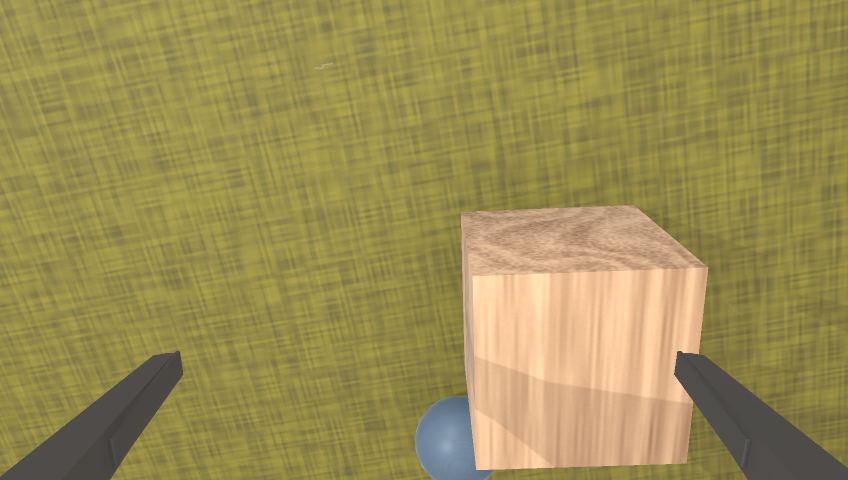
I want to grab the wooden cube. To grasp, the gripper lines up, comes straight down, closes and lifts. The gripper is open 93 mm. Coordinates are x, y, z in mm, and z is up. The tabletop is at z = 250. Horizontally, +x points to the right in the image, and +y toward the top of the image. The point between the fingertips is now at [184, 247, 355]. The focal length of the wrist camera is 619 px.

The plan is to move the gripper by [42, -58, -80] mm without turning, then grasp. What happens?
It's held firmly, and lifts cleanly.
